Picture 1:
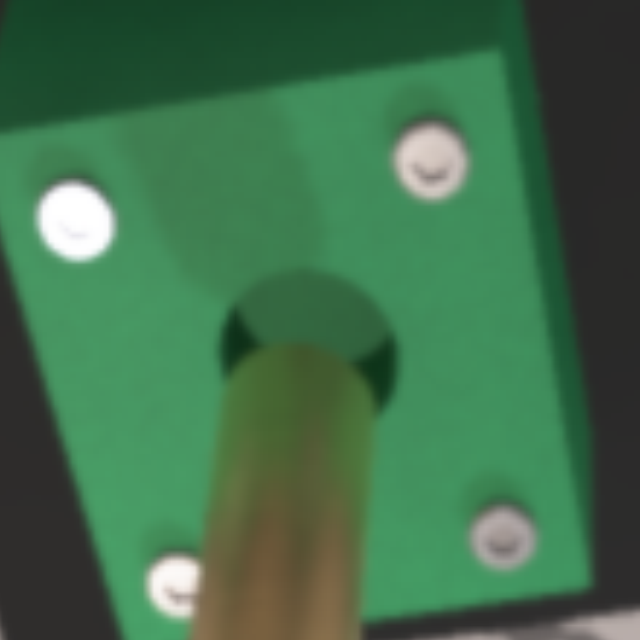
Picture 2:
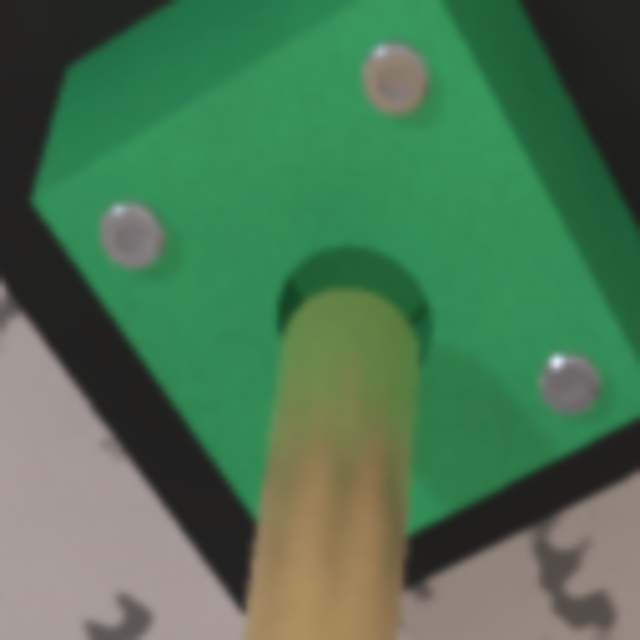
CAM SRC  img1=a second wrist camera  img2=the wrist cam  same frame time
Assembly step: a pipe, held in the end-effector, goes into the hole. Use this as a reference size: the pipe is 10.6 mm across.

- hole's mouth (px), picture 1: (309, 359)
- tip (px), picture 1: (298, 419)
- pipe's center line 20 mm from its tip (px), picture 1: (280, 582)
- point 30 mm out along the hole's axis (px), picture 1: (283, 603)
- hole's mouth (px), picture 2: (354, 323)
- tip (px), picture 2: (351, 356)
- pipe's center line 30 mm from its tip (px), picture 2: (327, 577)
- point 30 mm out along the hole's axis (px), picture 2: (331, 535)
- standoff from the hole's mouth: 6.5 mm
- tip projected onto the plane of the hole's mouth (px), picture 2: (355, 313)
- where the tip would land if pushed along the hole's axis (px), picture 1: (303, 369)

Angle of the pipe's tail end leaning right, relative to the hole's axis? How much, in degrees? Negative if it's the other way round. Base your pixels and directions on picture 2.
0

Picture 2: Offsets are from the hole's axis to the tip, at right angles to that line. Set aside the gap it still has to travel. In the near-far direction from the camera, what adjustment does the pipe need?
Move it farther from the camera.
